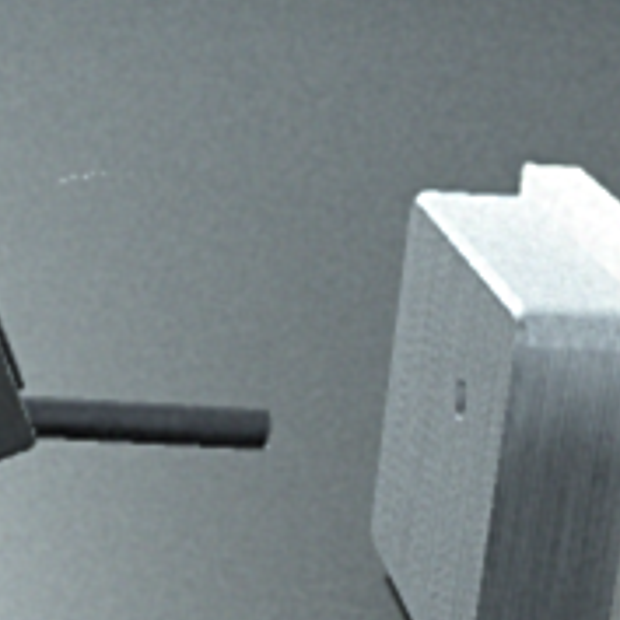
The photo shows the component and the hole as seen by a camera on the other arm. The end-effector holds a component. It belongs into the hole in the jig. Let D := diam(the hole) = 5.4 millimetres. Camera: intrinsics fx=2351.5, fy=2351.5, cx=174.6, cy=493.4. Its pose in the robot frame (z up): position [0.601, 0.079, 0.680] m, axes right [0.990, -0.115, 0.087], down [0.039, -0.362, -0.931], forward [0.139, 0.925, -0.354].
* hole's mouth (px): (460, 398)
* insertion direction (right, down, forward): [0.99, 0.04, 0.14]
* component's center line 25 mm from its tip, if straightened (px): (62, 420)
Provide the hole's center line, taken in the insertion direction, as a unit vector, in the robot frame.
[1.00, 0.00, 0.00]
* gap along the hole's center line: 23.3 mm
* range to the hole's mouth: 28.9 cm
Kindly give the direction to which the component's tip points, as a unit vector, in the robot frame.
[1.00, -0.03, 0.00]
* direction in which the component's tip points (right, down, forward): [0.99, 0.05, 0.11]
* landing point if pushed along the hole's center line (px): (455, 437)
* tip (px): (268, 429)
